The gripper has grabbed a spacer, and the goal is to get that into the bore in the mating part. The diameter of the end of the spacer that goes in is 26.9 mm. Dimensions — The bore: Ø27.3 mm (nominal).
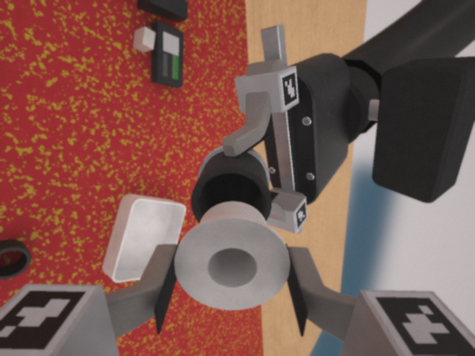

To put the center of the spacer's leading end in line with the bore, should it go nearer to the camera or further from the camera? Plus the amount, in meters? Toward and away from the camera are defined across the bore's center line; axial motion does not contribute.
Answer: 0.007 m nearer

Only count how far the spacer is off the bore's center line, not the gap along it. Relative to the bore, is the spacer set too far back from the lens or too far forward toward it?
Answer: Too far back from the lens, 7 mm.

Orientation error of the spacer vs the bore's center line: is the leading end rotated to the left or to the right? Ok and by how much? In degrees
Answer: 2° left

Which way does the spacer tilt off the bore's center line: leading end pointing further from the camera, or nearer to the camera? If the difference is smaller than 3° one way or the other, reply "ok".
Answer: ok

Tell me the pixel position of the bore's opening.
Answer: x=231, y=204

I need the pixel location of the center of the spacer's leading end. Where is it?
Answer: x=233, y=232

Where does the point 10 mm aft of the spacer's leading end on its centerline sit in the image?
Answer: x=232, y=248

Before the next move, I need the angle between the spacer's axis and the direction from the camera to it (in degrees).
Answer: 35

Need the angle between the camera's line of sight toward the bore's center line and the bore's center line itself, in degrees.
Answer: 29

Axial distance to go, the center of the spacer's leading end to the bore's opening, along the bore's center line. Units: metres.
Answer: 0.009 m

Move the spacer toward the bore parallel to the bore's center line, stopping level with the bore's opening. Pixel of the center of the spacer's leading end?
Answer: x=234, y=219

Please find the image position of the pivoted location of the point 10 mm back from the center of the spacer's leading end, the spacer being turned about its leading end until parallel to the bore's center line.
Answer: x=231, y=249

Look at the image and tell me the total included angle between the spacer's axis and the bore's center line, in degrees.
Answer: 2
